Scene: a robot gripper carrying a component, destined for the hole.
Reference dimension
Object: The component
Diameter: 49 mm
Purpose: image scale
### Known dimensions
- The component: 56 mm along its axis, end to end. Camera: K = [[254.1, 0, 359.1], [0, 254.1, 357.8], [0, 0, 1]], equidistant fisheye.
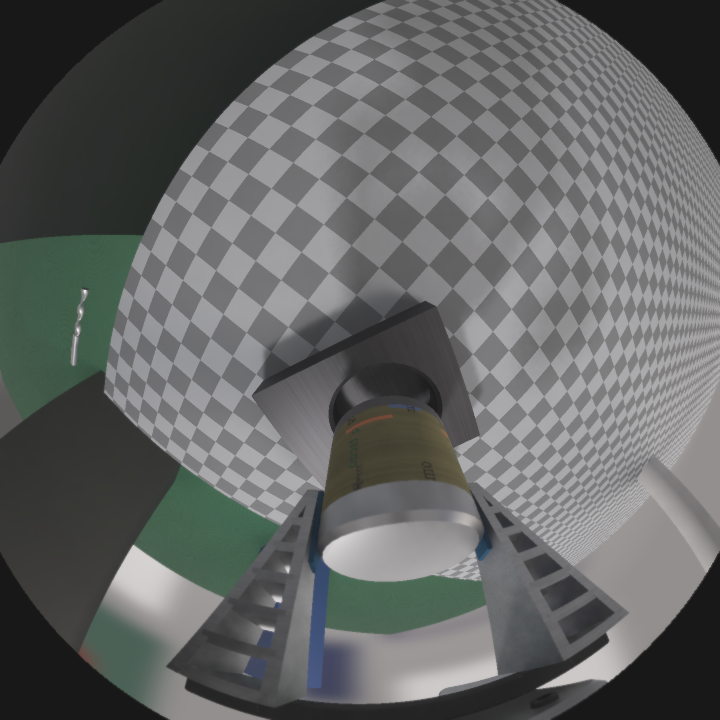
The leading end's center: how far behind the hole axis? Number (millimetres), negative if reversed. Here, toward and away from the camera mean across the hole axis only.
+5.2

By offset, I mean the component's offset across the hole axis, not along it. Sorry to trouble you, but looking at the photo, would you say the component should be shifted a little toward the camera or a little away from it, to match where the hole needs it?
toward

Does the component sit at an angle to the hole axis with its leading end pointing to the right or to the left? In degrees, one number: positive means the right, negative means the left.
+1

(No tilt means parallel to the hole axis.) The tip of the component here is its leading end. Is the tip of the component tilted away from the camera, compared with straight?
No

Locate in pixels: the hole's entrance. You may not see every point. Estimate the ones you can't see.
[386, 416]

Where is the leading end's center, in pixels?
[388, 440]

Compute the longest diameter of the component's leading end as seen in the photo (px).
101

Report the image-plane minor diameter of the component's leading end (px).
76

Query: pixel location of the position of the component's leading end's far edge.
[394, 473]

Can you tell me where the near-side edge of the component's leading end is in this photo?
[381, 398]

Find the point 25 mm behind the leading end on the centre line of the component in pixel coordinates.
[394, 483]

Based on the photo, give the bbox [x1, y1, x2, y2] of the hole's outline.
[333, 367, 438, 456]

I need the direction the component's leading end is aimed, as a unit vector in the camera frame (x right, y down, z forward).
[0.01, -0.37, 0.93]

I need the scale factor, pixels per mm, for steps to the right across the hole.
2.1

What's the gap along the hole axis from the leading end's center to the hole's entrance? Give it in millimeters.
11.5 mm

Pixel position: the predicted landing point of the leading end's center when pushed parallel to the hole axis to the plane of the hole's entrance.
[386, 425]

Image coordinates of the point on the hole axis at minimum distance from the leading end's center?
[388, 431]
